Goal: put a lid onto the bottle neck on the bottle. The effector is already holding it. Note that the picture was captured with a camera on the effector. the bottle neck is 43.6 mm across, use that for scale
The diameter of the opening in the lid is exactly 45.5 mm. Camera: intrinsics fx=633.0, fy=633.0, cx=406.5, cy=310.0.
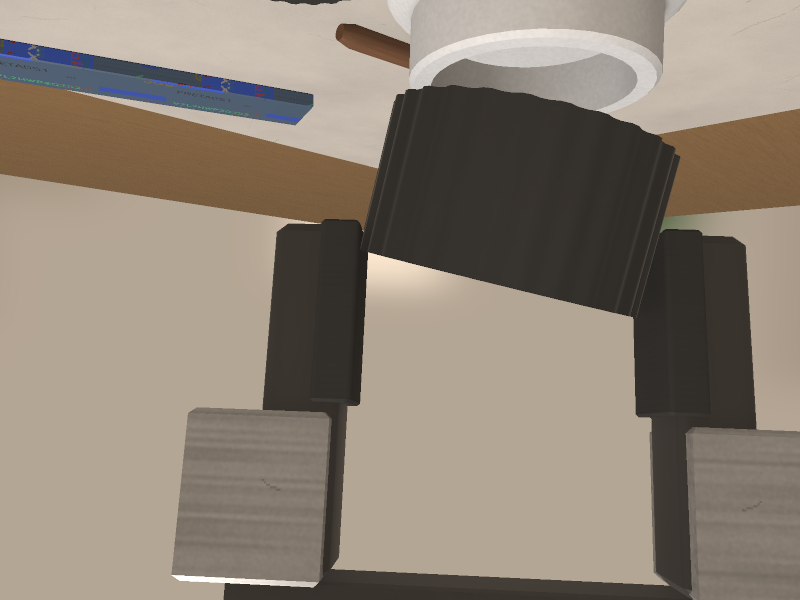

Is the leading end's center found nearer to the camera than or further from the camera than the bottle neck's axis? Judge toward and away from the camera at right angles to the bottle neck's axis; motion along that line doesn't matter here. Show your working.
Leading end at (531, 136), bottle neck at (531, 88)
Gap along the axis ≈ 7.9 mm
Pushed straight on, it lands at (532, 92)
Its miss has a component of 3.9 px further from the camera
Scale that way ≈ 1.97 px/mm
Offset = 3.9 / 1.97 = 2.0 mm
So: further
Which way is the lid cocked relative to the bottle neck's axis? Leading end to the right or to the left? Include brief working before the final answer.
Leading end at (531, 136)
20 mm back along its center line: (503, 244)
If it were straight, that would be at (527, 246)
The difference has a component of 24.0 px to the left
At about 5.56 px/mm, that's 24.0 / 5.56 = 4.3 mm
Its back end leans asin(4.3 / 20) = 12° that way, so its leading end points to the right
So: right
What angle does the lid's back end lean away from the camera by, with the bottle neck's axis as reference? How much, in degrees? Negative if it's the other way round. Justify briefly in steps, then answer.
If it were straight, the lid would be seen about 74° from end-on
It's seen about 77° from end-on
Its back end leans 77 - 74 = 3° further from the camera, so its leading end points nearer to the camera
So: 3
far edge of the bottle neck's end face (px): (530, 124)
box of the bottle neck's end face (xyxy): [414, 37, 656, 124]
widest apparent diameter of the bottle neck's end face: 242 px
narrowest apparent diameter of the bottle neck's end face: 86 px
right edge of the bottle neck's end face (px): (654, 85)
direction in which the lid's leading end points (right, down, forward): [0.24, -0.97, -0.08]
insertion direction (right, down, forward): [0.03, -1.00, 0.01]
